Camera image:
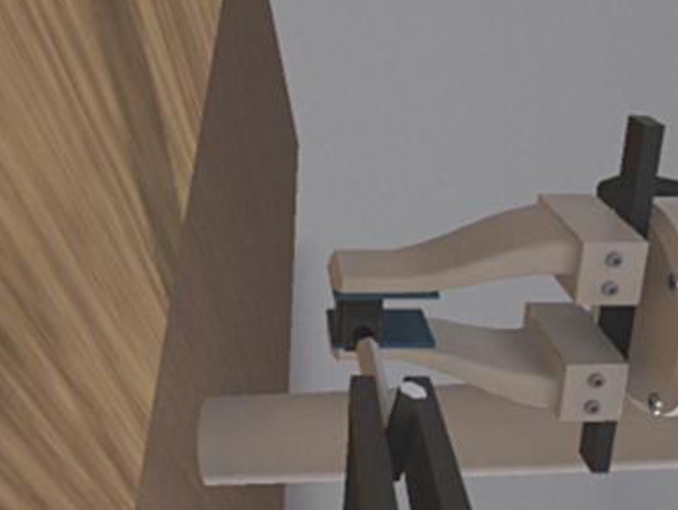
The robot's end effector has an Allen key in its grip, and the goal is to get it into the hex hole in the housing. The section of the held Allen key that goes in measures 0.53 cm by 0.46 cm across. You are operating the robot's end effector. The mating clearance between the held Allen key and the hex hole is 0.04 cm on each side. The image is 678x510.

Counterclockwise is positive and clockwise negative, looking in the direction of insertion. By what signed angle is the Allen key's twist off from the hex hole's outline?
-13°
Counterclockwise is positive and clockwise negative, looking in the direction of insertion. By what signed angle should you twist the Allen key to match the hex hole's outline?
+13°
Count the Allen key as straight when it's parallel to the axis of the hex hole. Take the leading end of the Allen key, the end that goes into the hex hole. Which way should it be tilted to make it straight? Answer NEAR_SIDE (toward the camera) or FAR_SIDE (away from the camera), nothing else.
NEAR_SIDE
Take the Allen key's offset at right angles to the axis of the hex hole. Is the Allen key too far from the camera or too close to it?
Too close to the camera, by 3.6 mm.
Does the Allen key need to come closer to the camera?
No.
